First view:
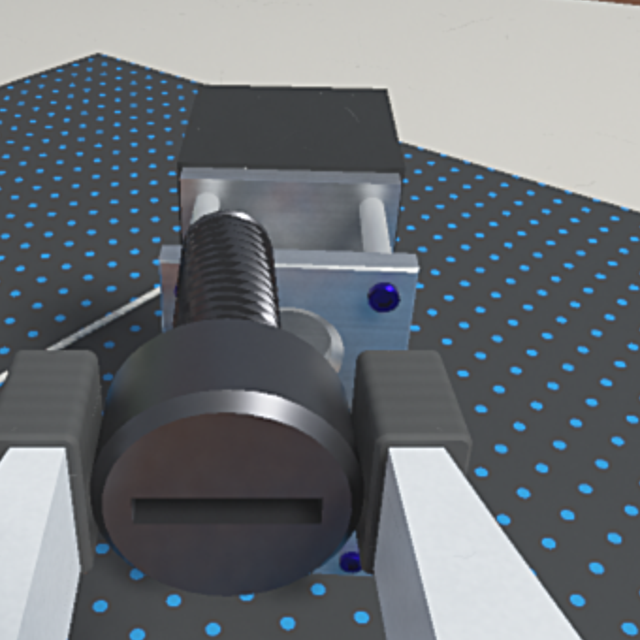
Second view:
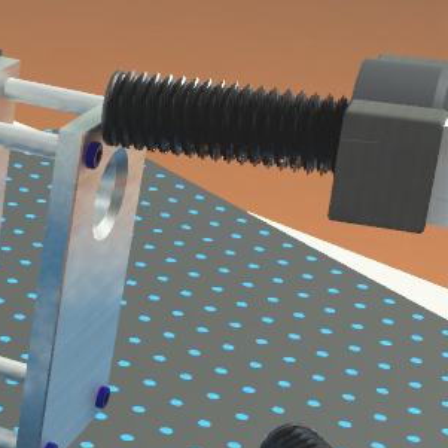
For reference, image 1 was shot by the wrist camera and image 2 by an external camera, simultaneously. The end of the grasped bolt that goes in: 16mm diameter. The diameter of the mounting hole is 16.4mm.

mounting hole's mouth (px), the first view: (287,353)
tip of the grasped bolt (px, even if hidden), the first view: (226,250)
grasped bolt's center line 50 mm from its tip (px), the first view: (226,439)
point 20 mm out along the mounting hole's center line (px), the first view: (286,426)
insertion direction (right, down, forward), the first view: [0.07, -0.57, 0.82]
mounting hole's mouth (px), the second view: (110,194)
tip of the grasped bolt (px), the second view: (111,107)
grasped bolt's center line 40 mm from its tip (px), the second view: (314,133)
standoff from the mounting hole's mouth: 1 mm
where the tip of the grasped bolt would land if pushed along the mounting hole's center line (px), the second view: (107,106)
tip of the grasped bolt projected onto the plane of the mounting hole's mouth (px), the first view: (227,248)

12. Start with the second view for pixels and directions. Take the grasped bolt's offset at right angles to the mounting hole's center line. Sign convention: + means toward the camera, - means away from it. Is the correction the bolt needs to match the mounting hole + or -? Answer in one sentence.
The correction is -.

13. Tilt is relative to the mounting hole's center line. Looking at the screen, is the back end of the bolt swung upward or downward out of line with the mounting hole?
upward

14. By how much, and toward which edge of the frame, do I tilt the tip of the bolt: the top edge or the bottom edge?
4° toward the top edge

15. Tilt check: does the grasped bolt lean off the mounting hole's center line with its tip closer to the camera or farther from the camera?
closer

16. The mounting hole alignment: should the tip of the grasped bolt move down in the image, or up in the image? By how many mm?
down, 17 mm

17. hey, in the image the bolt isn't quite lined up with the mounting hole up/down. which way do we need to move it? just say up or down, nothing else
down
